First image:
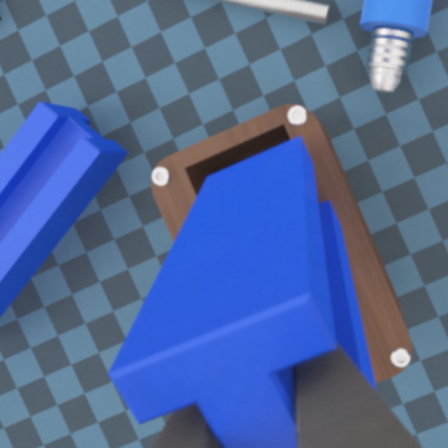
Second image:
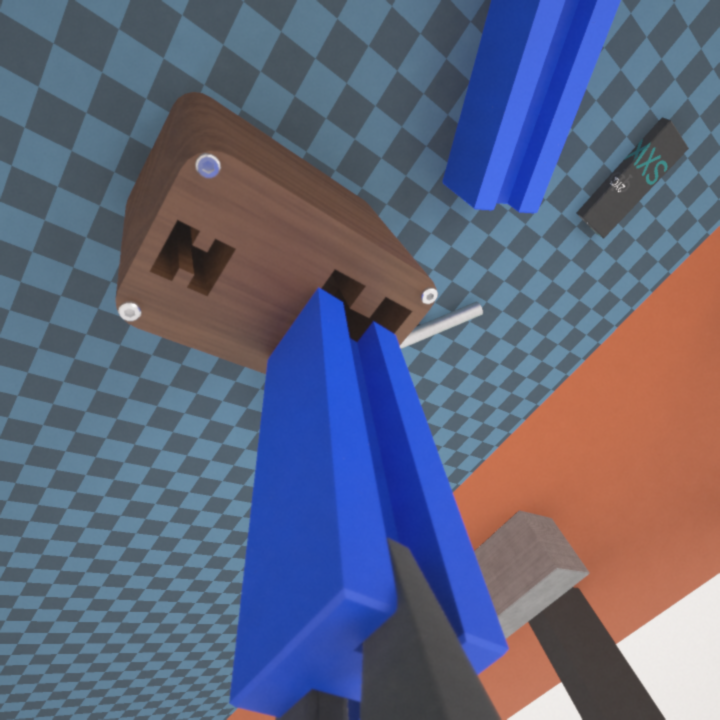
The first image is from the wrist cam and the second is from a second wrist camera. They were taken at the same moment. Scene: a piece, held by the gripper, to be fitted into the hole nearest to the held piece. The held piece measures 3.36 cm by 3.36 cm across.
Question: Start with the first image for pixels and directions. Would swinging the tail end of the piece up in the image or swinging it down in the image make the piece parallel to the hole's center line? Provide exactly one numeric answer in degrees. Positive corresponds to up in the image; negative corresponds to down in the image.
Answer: 14
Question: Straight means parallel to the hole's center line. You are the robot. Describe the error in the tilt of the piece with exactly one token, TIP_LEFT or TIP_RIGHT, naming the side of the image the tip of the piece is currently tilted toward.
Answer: TIP_LEFT
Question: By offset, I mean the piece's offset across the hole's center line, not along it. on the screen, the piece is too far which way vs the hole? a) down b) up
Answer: a
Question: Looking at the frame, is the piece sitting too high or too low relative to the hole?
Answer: Too low
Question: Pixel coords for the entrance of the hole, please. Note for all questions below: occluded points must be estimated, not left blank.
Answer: x=255, y=196
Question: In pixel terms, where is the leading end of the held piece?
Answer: x=274, y=200
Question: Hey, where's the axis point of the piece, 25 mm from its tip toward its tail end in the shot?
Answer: x=272, y=225
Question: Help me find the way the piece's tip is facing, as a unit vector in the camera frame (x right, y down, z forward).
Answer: [0.01, -0.31, 0.95]
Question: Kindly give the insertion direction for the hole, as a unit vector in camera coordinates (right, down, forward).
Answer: [0.11, -0.07, 0.99]
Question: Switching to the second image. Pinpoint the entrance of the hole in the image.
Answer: x=346, y=330
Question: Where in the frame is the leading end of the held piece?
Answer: x=331, y=346
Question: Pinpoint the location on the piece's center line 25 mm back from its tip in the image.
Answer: x=335, y=383
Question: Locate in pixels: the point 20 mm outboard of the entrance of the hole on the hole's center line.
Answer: x=362, y=363
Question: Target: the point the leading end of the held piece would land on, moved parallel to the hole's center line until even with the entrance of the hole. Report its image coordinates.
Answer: x=328, y=339
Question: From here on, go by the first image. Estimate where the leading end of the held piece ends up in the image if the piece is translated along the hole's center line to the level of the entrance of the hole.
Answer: x=276, y=200
